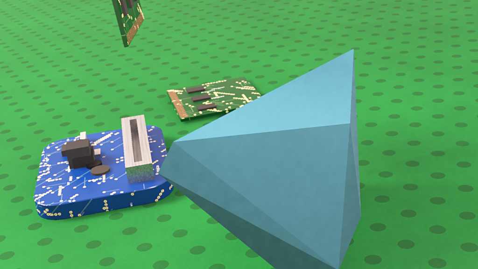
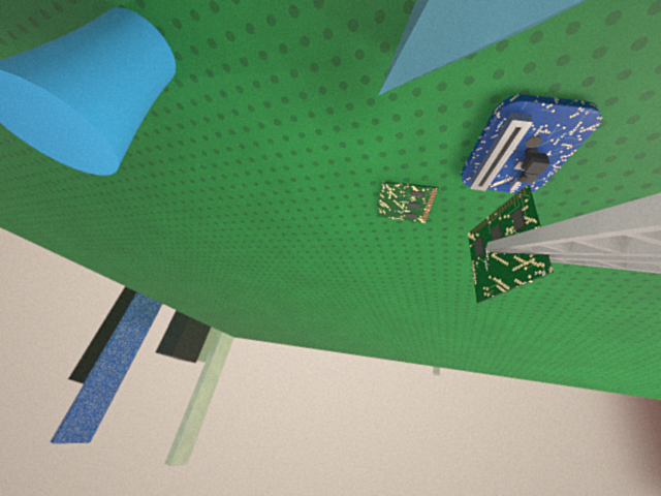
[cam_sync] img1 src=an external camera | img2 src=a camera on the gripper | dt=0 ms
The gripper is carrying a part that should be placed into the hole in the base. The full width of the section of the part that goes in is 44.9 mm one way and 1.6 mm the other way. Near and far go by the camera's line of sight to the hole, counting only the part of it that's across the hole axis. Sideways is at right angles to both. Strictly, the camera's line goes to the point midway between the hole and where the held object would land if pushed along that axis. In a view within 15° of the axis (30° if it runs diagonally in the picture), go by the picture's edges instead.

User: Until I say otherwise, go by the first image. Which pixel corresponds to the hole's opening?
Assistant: [135, 138]
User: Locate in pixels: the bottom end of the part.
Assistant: [135, 32]
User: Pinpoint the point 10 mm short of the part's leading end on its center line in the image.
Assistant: [128, 7]
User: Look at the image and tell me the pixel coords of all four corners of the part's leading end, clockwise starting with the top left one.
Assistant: [140, 20], [144, 19], [128, 46], [124, 47]
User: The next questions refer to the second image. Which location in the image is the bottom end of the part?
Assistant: [494, 212]
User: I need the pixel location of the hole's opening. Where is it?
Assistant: [497, 160]
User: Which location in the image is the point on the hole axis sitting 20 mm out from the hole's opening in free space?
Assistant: [500, 183]
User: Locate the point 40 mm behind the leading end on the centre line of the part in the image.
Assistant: [507, 283]
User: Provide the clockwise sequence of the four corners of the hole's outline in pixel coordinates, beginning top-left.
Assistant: [516, 126], [522, 127], [482, 186], [477, 186]
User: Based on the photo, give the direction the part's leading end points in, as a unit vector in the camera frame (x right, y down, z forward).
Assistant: [0.12, -0.88, 0.46]
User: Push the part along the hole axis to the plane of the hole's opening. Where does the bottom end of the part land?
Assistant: [487, 153]
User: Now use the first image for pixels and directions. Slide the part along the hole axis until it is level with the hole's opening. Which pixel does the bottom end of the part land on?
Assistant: [153, 139]
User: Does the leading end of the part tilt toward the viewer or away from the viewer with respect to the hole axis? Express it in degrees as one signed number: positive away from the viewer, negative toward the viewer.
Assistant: -3
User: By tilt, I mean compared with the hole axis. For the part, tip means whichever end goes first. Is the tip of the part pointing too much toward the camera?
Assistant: Yes
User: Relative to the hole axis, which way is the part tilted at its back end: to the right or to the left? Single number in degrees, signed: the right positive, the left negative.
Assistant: -5
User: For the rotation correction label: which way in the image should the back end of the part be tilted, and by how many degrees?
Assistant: Right, 5°
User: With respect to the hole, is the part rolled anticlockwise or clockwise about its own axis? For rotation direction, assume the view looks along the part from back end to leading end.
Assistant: clockwise
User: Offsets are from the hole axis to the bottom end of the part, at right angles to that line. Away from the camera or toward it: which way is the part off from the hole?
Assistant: toward
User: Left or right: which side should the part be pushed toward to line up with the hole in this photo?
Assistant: left
